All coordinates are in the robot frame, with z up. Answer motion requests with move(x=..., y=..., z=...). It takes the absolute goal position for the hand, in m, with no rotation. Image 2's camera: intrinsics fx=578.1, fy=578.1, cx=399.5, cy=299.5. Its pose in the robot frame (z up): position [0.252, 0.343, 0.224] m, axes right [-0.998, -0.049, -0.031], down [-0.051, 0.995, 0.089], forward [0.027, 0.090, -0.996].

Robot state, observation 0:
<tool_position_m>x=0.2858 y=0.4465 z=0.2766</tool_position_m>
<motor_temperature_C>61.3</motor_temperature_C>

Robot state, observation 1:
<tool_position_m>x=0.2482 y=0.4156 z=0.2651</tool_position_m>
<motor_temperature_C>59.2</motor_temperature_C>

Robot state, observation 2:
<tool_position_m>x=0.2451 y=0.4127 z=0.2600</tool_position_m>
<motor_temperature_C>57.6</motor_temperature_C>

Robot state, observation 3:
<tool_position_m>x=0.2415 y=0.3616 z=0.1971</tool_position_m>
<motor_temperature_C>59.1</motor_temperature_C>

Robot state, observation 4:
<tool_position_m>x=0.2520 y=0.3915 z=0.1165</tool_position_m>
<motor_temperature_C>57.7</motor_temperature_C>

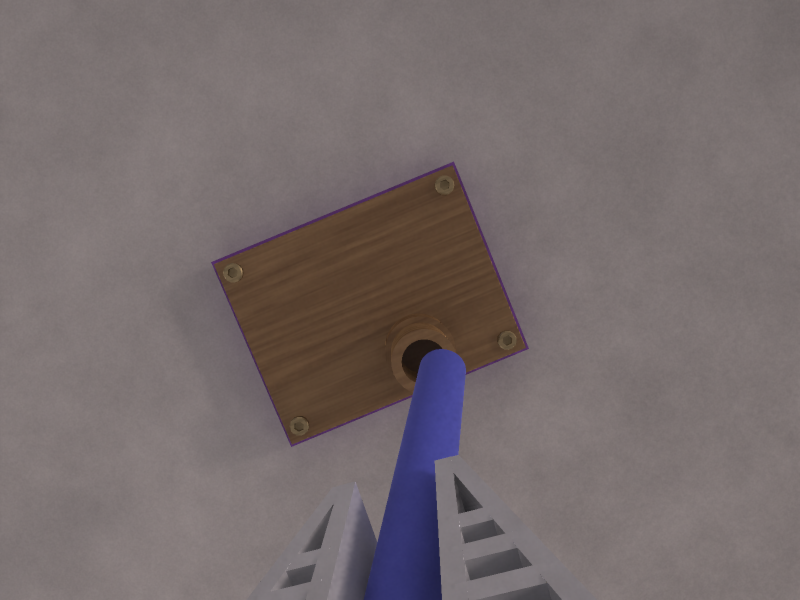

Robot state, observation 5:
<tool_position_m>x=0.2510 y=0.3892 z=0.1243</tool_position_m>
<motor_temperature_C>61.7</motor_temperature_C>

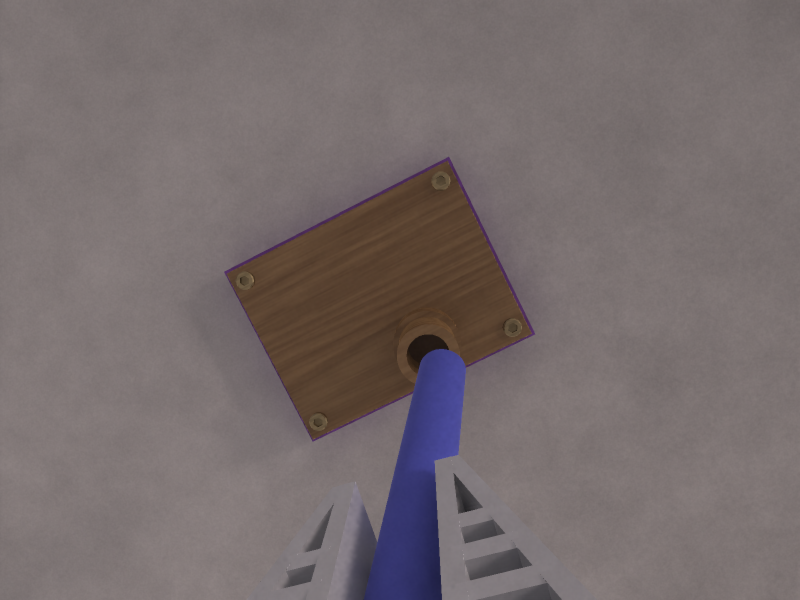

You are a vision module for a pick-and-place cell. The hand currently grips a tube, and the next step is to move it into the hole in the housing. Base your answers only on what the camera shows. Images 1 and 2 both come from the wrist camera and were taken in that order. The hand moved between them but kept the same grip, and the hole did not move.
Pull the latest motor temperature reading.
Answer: 61.7 C

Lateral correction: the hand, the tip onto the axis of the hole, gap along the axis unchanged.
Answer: move(x=0.2540, y=0.3915, z=0.1243)
